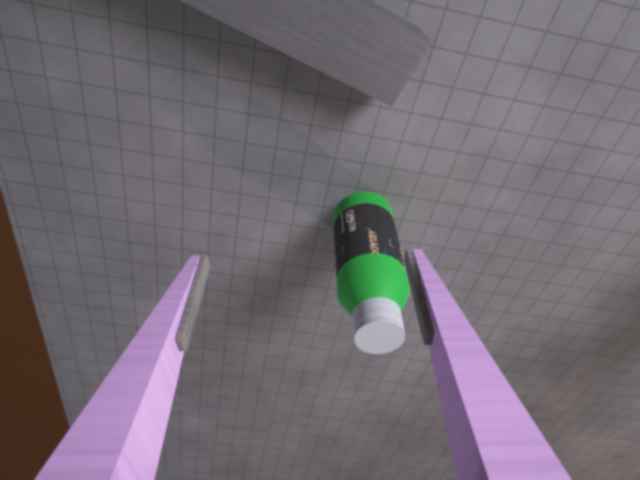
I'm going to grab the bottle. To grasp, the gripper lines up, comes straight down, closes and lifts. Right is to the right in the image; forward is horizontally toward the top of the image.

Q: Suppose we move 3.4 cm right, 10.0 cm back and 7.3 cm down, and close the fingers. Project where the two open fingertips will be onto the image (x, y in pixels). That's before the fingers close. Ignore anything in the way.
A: [315, 306] and [422, 304]

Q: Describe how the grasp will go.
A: It's held firmly, and lifts cleanly.
